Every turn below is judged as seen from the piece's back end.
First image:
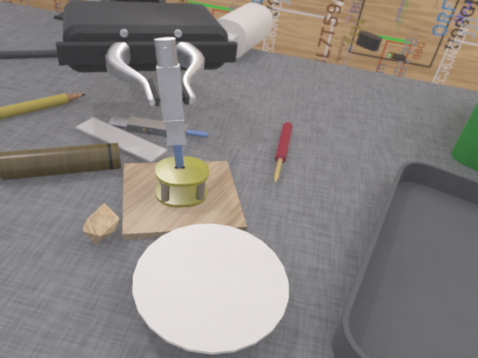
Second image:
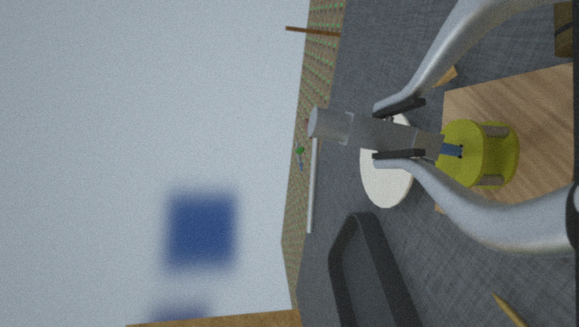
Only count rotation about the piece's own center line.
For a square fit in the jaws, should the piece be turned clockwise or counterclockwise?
counterclockwise
